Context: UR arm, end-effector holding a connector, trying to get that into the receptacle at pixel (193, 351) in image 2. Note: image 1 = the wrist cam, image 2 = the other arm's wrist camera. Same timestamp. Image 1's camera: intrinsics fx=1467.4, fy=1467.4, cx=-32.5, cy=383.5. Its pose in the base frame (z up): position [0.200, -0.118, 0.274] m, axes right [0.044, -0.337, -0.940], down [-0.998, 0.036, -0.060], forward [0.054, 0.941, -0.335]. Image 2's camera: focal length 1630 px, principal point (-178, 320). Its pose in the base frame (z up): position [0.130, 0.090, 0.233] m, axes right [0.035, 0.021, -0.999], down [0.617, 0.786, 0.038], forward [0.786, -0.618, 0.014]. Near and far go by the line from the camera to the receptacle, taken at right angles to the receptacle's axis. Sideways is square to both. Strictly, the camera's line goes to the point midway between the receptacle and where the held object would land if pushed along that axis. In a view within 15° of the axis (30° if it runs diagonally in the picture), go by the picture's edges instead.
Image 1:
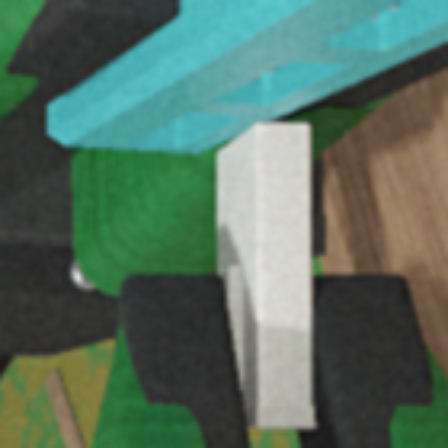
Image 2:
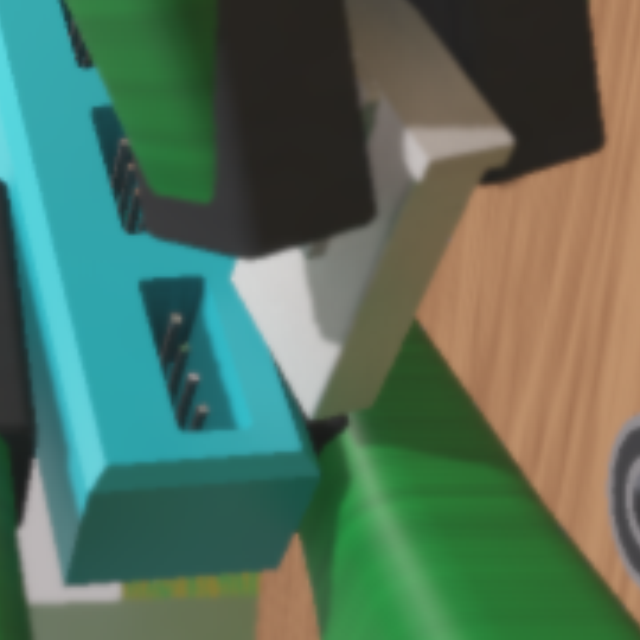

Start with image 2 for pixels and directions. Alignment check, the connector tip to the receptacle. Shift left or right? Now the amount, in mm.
Left, 7.5 mm
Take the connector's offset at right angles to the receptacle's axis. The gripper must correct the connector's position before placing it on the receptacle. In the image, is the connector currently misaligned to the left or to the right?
To the right
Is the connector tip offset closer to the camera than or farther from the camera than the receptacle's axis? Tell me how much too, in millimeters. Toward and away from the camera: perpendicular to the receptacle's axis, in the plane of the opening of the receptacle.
Farther, 4.3 mm
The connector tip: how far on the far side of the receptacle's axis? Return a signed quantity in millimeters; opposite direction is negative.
4.3
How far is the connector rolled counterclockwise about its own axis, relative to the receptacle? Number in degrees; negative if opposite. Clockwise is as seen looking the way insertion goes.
10
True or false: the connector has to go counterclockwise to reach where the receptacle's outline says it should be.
False.
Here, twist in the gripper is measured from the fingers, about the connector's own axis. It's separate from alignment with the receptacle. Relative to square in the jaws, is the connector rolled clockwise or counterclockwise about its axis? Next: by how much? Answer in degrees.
Clockwise, 6°
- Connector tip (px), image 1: (261, 137)
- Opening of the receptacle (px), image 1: (183, 131)
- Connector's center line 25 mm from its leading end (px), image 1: (262, 380)
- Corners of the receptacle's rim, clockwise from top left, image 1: (128, 144), (188, 113), (243, 116), (179, 147)
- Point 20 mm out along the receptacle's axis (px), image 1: (184, 328)
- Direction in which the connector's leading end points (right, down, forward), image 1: [0.00, -1.00, 0.04]
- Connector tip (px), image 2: (299, 341)
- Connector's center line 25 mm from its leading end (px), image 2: (387, 116)
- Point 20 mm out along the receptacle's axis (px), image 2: (246, 178)
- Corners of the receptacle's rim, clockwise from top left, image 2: (136, 279), (205, 274), (253, 427), (179, 433)
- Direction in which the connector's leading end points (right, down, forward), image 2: [-0.01, 0.62, 0.79]
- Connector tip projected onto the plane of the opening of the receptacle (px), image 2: (298, 342)
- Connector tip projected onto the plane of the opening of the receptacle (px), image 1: (261, 136)
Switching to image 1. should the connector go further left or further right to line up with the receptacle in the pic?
further left
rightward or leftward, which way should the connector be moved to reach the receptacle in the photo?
leftward
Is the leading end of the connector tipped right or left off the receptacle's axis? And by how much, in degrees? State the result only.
0°
